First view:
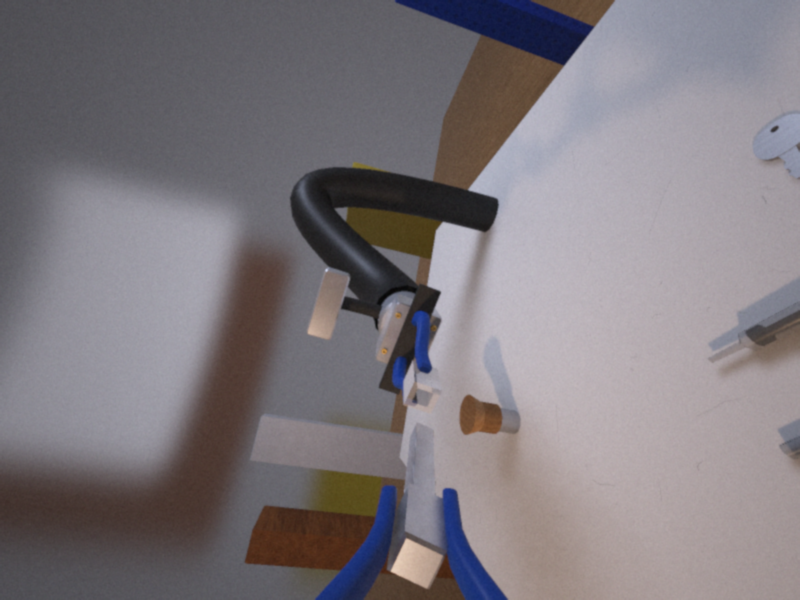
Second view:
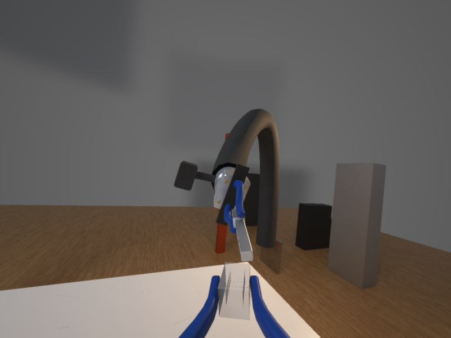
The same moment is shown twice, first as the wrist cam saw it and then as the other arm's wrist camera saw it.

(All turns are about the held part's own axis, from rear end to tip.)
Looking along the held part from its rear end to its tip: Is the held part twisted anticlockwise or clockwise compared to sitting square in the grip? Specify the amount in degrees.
24 degrees clockwise
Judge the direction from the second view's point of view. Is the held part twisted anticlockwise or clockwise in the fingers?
Anticlockwise
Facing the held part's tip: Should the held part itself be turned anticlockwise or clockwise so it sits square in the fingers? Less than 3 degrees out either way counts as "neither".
Clockwise
